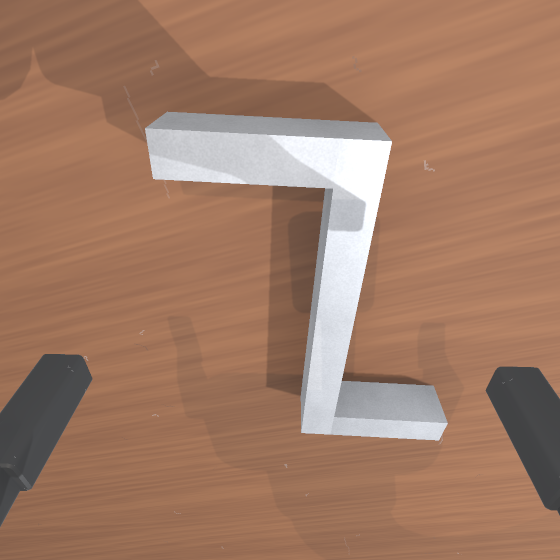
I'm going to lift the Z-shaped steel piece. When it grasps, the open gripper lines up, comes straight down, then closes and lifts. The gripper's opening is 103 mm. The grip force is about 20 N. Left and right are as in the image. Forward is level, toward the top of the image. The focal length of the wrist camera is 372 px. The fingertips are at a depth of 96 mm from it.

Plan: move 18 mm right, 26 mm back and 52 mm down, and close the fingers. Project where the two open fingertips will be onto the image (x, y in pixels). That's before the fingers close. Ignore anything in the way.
(207, 315) and (459, 321)

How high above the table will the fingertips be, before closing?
16 mm

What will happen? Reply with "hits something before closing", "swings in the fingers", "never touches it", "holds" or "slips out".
holds

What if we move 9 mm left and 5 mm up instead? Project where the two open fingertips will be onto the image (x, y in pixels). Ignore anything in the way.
(45, 380) and (461, 393)

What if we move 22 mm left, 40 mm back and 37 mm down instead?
(105, 363) and (360, 370)
